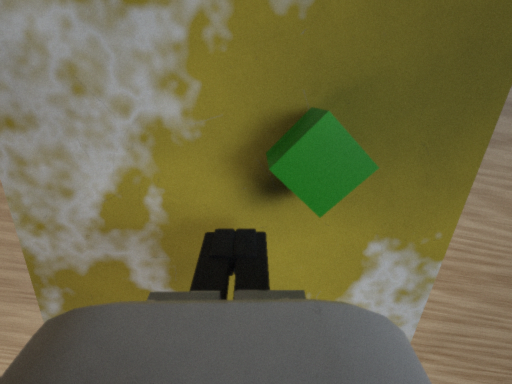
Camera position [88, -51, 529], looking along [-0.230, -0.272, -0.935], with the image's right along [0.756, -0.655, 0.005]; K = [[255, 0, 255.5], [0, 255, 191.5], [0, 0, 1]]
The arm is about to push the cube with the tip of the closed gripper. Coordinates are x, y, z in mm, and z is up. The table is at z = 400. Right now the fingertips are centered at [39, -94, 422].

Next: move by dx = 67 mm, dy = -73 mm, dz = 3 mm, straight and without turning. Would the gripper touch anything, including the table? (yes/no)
no
